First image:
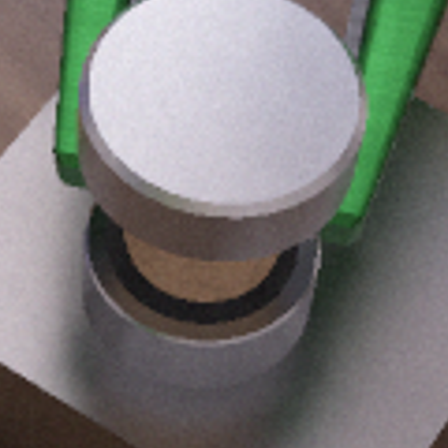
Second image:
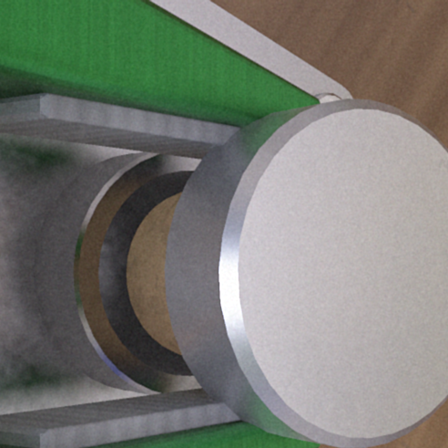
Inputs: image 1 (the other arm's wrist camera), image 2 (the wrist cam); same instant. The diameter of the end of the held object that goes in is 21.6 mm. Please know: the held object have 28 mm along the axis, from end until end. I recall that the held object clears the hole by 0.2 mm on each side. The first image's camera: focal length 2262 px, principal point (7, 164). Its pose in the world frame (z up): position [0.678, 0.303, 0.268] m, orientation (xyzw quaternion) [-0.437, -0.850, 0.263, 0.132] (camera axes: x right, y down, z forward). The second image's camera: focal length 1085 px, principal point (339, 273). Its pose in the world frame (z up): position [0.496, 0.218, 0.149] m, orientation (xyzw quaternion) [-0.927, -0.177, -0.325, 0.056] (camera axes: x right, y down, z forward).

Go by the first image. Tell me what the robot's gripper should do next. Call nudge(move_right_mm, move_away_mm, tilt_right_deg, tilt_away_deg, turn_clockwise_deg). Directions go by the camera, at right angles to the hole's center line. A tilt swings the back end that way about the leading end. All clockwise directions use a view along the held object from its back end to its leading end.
nudge(0.0, 0.1, -1, 0, 0)
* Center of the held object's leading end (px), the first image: (202, 235)
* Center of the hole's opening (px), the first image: (202, 241)
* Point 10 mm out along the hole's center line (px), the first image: (208, 193)
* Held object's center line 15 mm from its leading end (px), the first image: (213, 162)
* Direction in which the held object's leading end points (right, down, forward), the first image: [-0.01, 0.56, 0.83]
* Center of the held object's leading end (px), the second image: (201, 273)
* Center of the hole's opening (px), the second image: (193, 273)
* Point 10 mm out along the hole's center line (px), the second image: (244, 274)
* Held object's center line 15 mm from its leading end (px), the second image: (283, 273)
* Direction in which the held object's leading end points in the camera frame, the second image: [-0.63, 0.00, 0.78]
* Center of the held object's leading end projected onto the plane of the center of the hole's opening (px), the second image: (194, 273)
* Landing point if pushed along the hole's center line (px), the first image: (201, 242)
